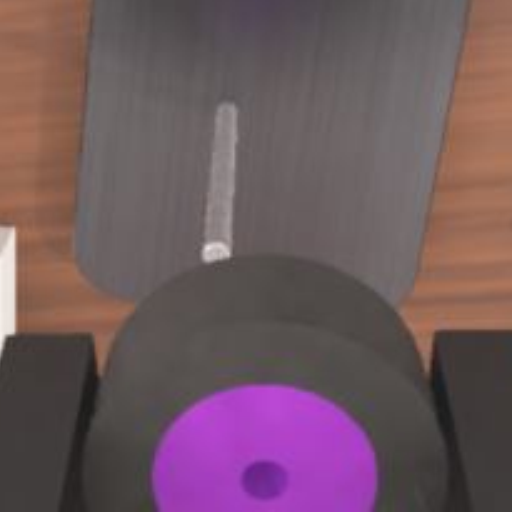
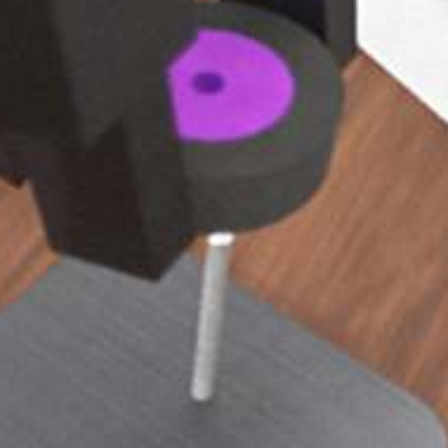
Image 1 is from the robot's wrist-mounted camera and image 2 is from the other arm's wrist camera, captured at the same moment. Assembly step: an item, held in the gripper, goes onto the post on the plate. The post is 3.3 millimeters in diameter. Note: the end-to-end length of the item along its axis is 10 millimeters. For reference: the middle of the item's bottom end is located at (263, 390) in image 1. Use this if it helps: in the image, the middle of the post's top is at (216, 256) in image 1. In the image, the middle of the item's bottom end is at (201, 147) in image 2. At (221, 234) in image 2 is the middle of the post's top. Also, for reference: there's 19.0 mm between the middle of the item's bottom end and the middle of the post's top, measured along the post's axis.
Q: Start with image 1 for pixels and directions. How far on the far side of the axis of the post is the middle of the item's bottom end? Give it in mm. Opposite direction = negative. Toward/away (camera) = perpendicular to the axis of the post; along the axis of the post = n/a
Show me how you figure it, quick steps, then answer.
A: Image 1: leading end at (263, 390), post at (216, 256)
Image 2: leading end at (201, 147), post at (221, 234)
Let g be the gap along the axis, d the offset away from image 1's camera, and s the offset to the right in image 1
s ≈ 5.7 mm
In image 1 it looks 12.0 mm out along the axis: 0.59 g + 0.8 d - 0.04 s = 12.0
In image 2 it looks -3.7 mm across the axis (right is positive): -0.88 d - 0.48 s = -3.7
Solving: g = 19.2 mm, d = 1.1 mm
Final answer: +1.1
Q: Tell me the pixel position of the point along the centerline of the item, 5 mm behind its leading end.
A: (264, 433)
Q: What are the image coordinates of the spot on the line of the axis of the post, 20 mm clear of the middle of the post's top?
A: (206, 387)
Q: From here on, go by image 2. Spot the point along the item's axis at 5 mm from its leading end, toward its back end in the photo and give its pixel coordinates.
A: (204, 115)
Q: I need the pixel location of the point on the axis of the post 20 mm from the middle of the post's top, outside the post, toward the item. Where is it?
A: (234, 121)
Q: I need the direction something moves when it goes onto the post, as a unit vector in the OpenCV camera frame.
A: [0.01, 0.55, 0.84]
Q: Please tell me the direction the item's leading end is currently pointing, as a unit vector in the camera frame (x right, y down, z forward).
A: [0.00, 0.55, 0.84]
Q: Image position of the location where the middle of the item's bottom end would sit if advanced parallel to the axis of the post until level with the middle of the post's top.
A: (191, 253)
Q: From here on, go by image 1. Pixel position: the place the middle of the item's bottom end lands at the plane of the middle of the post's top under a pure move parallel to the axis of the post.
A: (262, 266)
